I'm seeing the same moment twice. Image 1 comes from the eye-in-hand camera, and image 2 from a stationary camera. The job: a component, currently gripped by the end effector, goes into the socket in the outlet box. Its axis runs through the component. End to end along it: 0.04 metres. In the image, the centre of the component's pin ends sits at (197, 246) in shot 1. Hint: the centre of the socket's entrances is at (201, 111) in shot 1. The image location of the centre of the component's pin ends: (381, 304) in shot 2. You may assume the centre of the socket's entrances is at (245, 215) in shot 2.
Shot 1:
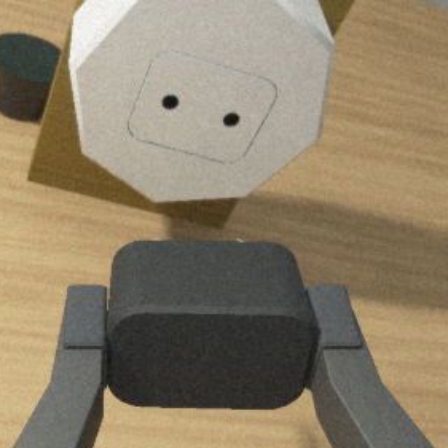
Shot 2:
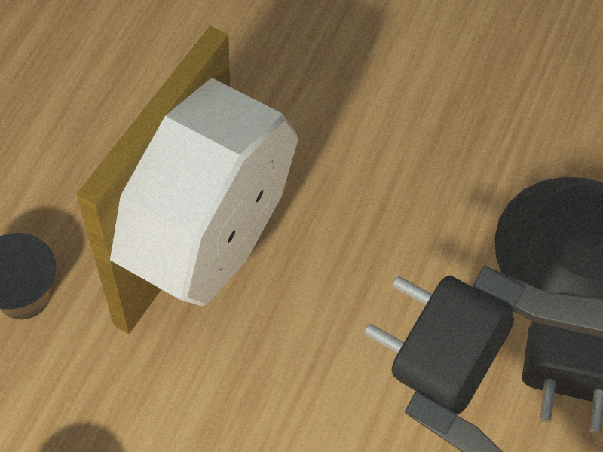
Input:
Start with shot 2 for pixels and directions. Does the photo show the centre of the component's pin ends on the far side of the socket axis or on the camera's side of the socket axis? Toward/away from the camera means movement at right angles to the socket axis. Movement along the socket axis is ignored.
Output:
camera's side
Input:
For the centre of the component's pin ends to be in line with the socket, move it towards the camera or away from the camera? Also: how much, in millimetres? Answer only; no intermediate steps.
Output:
away, 2.0 mm
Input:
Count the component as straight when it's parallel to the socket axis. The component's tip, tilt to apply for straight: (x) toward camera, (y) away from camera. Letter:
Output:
x
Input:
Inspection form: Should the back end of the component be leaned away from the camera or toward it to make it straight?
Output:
The back end should be leaned 10.7° away from the camera.
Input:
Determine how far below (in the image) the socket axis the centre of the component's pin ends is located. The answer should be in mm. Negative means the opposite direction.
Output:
4.9
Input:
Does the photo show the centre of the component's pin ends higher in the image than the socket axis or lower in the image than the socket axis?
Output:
lower
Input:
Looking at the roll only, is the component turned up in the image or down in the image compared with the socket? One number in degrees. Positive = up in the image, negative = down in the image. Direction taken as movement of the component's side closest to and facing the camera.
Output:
-18.2
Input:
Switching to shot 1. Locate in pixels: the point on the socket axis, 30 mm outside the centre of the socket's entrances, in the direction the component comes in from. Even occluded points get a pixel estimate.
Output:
(209, 176)
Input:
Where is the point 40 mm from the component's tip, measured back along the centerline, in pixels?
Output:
(208, 362)
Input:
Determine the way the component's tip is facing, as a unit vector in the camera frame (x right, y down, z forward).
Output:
[0.03, -0.61, 0.79]
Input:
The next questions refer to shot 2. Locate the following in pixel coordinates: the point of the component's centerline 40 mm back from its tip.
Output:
(483, 361)
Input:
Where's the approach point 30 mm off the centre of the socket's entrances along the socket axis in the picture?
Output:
(319, 255)
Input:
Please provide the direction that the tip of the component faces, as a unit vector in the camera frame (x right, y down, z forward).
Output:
[-0.81, -0.44, 0.39]
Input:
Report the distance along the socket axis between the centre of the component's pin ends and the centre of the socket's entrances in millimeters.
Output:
57.4 mm
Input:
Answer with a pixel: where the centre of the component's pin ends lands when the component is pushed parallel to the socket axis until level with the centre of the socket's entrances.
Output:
(238, 227)
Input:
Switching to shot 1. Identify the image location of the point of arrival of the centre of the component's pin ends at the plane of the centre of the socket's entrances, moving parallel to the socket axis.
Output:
(183, 106)
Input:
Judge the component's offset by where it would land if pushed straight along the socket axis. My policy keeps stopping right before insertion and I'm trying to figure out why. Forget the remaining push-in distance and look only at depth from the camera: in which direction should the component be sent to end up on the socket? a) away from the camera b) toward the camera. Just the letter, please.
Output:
a
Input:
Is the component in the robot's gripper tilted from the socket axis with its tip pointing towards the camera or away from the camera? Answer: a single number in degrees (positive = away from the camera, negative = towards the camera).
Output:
10.8
